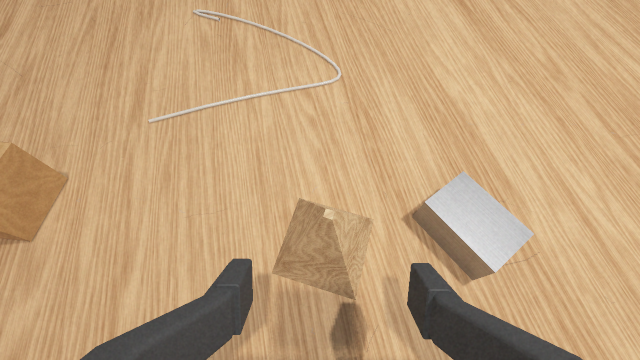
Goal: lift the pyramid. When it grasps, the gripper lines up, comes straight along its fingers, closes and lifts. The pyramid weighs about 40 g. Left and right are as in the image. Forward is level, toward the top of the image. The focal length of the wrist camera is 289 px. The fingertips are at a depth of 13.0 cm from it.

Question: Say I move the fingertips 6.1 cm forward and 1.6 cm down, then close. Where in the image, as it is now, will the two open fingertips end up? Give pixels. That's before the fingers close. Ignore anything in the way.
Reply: [269, 179] and [386, 182]

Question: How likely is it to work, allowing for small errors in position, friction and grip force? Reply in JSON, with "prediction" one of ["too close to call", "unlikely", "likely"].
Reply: {"prediction": "unlikely"}
